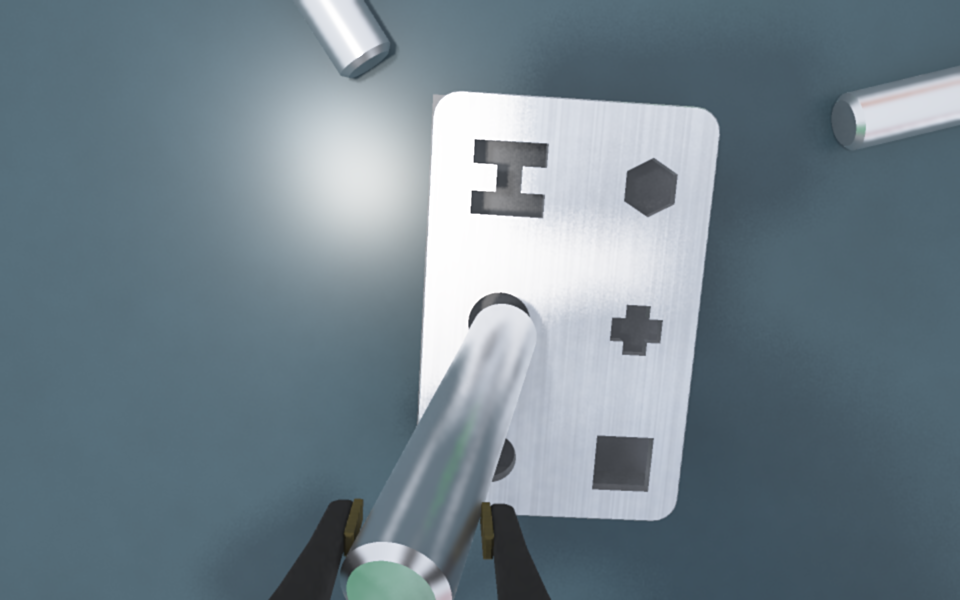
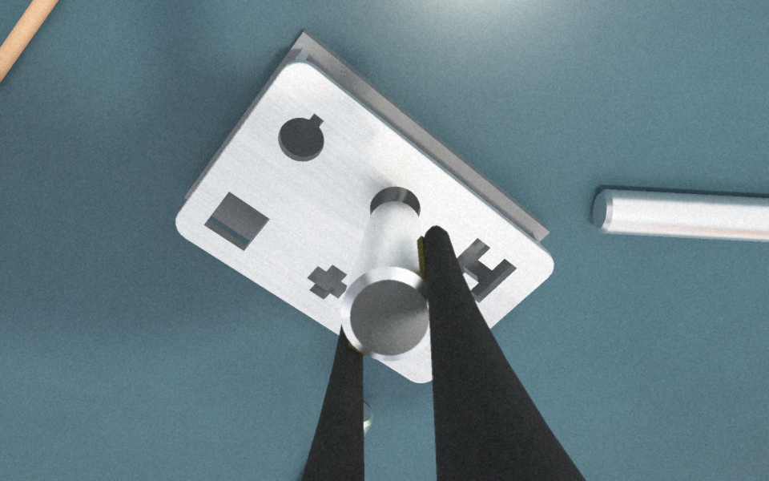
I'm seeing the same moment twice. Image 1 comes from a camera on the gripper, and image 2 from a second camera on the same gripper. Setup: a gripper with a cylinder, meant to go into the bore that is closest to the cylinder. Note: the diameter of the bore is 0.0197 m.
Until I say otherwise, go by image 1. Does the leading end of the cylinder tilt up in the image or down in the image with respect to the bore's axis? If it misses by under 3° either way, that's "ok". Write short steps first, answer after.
Leading end at (505, 331)
50 mm back along its center line: (467, 419)
If it were straight, that would be at (520, 379)
The difference has a component of 42.8 px down in the image
At about 4.17 px/mm, that's 42.8 / 4.17 = 10.3 mm
Its tail end leans asin(10.3 / 50) = 12° that way, so its leading end points up in the image
Answer: up
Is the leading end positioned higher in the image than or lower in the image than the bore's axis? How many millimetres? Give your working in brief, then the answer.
Leading end at (505, 331), bore at (499, 323)
Gap along the axis ≈ 12.4 mm
Pushed straight in, it lands at (502, 323)
Its miss has a component of 0.1 px down in the image
Scale that way ≈ 3.13 px/mm
Offset = 0.1 / 3.13 = 0.0 mm
Answer: 0.0 mm
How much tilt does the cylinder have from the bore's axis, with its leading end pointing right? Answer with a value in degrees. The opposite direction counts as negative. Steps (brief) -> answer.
Leading end at (505, 331)
50 mm back along its center line: (467, 419)
If it were straight, that would be at (520, 379)
The difference has a component of 51.6 px left
At about 4.33 px/mm, that's 51.6 / 4.33 = 11.9 mm
Its tail end leans asin(11.9 / 50) = 14° that way, so its leading end points right
Answer: 14
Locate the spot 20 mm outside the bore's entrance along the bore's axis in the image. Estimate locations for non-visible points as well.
(503, 337)
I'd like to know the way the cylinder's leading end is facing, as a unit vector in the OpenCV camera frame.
[0.21, -0.37, 0.91]
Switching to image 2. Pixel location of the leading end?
(394, 226)
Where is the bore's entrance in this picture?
(395, 209)
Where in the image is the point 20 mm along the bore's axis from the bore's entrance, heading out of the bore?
(396, 234)
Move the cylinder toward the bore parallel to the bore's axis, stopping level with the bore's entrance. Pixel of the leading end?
(393, 211)
